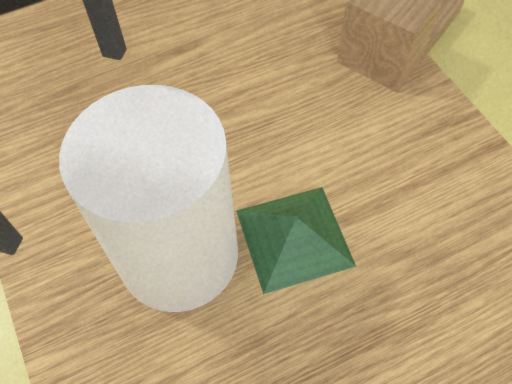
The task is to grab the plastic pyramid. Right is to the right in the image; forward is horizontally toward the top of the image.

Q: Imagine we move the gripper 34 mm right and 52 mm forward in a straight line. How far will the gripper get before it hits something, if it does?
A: All the way
